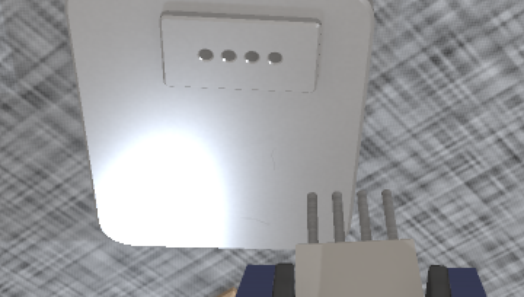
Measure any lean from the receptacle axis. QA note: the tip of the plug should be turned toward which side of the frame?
Right
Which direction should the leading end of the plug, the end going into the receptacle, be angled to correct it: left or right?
right
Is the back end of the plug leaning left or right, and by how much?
Right, 3°
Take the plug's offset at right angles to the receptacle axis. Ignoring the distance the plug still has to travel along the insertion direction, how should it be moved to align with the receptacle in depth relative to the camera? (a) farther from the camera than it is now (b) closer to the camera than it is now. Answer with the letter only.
b
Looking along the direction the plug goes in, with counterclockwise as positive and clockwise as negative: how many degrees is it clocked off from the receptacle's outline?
3°
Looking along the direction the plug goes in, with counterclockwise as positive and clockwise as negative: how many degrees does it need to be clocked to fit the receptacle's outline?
-3°
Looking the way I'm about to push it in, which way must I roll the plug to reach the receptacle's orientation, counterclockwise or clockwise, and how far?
Clockwise, 3°.
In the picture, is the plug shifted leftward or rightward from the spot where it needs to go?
It's shifted rightward.
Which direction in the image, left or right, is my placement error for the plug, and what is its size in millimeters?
Right, 17.3 mm
